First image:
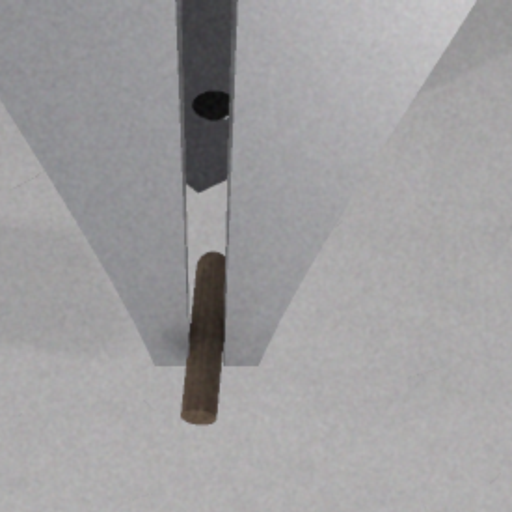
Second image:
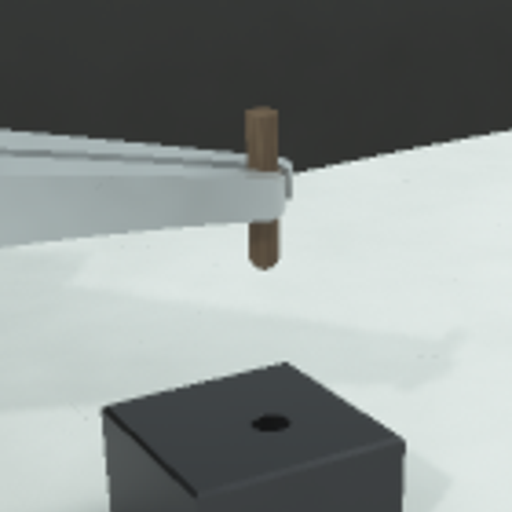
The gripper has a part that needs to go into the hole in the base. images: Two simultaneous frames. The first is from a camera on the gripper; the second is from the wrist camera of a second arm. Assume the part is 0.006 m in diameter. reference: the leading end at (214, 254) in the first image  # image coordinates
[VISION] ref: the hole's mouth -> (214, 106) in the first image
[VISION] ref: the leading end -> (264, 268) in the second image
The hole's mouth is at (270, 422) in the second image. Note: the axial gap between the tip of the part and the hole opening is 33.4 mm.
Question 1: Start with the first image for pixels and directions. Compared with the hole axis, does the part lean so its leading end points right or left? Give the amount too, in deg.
Right, 5.0°
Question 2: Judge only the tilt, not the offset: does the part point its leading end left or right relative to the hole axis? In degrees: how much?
Right, 5.0°
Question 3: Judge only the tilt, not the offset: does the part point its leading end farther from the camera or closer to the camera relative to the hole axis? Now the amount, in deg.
Closer, 1.1°
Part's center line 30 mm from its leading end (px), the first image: (199, 409)
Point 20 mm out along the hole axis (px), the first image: (214, 193)
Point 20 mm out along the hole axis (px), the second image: (268, 332)
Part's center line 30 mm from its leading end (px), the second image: (261, 119)
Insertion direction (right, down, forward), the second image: [0.04, 0.88, 0.48]
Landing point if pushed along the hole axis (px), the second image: (268, 422)
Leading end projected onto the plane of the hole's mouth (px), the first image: (214, 104)
